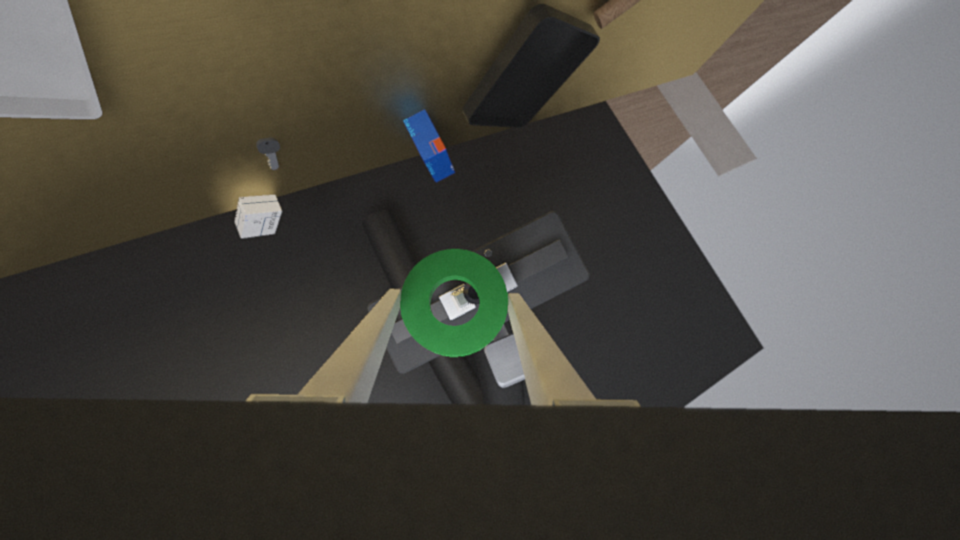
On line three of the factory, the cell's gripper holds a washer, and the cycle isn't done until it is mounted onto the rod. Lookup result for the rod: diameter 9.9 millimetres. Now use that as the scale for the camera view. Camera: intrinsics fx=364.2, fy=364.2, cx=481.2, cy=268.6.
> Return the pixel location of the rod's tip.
[475, 291]
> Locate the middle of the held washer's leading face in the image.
[455, 303]
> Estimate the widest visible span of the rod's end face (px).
15 px
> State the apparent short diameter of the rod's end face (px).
15 px
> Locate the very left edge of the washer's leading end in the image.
[403, 302]
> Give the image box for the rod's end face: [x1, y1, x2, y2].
[467, 284, 482, 299]
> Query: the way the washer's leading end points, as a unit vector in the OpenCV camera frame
[-0.03, 0.28, 0.96]
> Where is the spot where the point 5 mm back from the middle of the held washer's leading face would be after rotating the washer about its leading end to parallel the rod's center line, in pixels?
[454, 303]
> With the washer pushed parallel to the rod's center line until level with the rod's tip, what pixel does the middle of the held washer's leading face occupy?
[456, 302]
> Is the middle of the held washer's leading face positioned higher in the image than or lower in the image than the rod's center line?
lower
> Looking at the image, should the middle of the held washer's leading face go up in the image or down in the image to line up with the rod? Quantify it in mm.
up, 4.3 mm
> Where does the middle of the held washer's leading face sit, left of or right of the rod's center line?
left
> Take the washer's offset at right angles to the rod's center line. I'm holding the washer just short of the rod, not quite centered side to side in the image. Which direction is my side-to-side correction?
Rightward.
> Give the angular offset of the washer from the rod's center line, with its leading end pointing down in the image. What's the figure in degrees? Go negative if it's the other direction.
13
